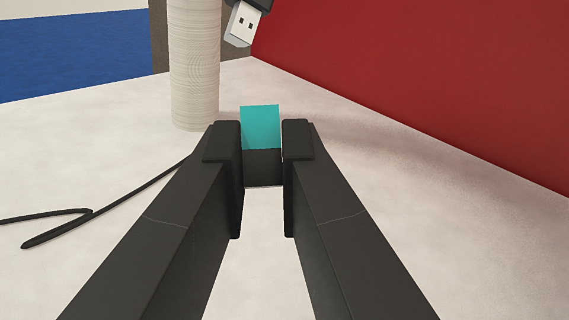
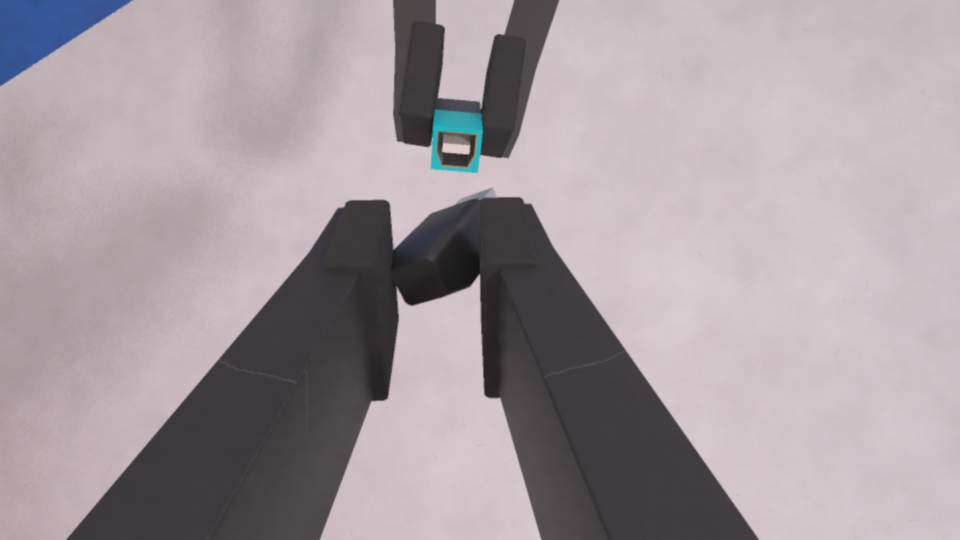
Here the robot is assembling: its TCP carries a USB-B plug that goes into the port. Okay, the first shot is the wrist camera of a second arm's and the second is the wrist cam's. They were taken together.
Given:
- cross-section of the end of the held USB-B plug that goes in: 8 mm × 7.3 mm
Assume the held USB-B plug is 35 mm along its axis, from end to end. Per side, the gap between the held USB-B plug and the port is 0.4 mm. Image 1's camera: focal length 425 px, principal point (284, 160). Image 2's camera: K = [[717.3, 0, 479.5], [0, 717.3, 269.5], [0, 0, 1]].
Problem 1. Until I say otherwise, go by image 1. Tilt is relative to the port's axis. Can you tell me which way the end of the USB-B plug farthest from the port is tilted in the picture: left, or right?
Right

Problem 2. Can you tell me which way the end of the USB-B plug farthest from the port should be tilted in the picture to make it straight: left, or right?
Left

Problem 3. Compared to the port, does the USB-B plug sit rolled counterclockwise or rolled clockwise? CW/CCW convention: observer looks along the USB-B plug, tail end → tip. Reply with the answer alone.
Counterclockwise

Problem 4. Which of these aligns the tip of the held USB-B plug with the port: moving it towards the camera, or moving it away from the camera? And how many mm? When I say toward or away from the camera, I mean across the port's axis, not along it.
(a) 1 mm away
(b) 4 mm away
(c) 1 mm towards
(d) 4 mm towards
d

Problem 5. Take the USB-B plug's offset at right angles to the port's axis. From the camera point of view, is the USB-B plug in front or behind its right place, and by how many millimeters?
Behind, 4 mm

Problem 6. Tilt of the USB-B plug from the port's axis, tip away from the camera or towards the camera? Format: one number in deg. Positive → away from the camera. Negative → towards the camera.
0
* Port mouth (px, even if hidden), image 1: (259, 109)
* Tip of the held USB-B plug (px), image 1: (235, 41)
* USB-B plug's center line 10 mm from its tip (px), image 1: (244, 13)
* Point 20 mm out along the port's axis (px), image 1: (255, 46)
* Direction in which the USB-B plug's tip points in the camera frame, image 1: [-0.29, 0.95, -0.13]
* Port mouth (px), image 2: (456, 149)
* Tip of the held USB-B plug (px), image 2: (483, 208)
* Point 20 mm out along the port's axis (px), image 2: (455, 181)
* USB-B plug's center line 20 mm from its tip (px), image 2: (450, 246)
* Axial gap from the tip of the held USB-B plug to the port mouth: 24 mm
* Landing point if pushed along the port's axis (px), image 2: (481, 168)
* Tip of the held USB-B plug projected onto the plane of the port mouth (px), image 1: (239, 113)

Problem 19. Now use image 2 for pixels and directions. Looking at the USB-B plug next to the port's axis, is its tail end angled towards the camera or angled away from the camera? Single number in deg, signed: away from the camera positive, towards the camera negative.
-2
